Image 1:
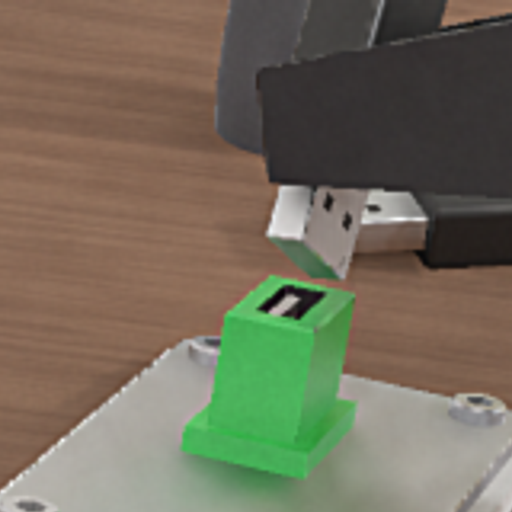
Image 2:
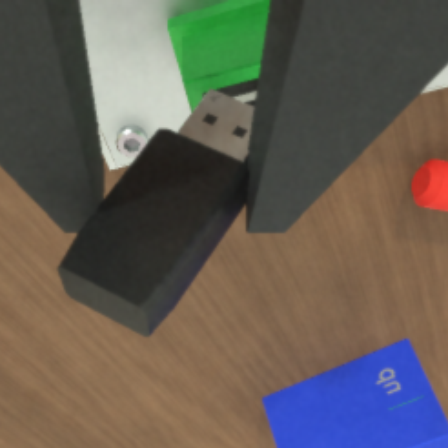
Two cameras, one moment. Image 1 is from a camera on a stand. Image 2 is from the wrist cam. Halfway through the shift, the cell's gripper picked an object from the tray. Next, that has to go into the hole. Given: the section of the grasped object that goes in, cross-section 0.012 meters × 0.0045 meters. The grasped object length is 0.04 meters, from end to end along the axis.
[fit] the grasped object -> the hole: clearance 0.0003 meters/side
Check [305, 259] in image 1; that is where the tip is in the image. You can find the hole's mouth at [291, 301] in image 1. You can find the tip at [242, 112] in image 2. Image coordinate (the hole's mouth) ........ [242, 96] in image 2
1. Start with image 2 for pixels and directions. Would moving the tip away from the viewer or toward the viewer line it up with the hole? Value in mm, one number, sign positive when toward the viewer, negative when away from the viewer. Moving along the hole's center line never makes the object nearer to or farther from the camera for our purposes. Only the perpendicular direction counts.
-0.7
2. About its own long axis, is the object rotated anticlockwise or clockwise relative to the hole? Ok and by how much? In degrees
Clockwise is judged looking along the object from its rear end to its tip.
Clockwise, 16.0°
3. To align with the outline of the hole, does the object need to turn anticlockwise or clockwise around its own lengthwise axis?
Anticlockwise
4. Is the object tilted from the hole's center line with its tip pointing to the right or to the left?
Right
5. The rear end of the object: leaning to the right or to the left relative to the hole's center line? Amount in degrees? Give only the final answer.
Left, 32.7°
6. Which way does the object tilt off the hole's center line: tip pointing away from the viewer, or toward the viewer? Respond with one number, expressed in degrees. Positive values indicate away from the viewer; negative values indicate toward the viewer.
-5.7
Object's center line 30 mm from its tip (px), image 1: [378, 4]
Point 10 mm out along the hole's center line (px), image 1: [307, 213]
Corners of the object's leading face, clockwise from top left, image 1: [265, 236], [302, 240], [345, 281], [308, 278]
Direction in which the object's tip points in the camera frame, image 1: [-0.28, 0.95, -0.11]
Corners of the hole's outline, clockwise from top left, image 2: [201, 92], [277, 72], [282, 100], [208, 119]
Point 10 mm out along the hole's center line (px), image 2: [245, 136]
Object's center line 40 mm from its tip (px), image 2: [105, 300]
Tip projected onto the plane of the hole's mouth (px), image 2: [240, 93]
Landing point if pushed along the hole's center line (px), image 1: [298, 302]
